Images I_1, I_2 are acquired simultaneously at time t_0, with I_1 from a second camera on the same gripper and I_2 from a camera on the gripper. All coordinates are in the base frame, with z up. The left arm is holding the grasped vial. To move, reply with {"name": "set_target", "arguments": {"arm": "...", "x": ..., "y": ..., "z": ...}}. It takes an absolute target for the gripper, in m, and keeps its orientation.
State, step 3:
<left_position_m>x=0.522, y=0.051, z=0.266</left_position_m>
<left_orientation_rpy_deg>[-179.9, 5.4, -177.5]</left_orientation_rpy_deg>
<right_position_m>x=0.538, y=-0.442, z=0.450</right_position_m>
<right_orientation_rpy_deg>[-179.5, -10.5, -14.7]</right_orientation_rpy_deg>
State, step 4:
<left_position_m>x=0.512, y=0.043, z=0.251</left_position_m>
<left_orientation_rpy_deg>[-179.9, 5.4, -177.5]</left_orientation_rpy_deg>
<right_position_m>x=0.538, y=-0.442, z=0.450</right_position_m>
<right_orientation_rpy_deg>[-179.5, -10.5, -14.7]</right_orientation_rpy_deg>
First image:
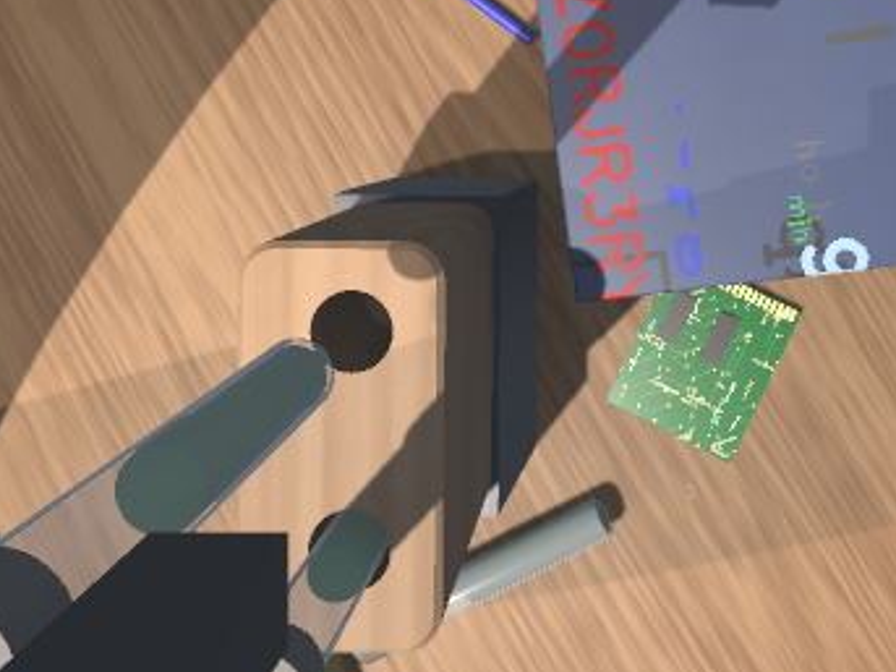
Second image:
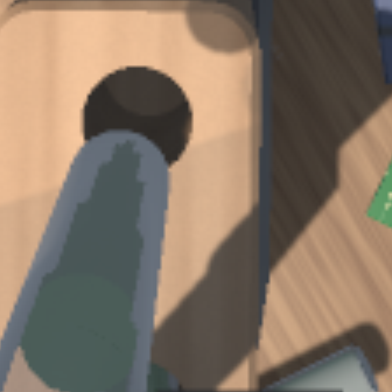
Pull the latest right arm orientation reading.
[-179.5, -10.5, -14.7]

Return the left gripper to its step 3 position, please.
{"name": "set_target", "arguments": {"arm": "left", "x": 0.522, "y": 0.051, "z": 0.266}}
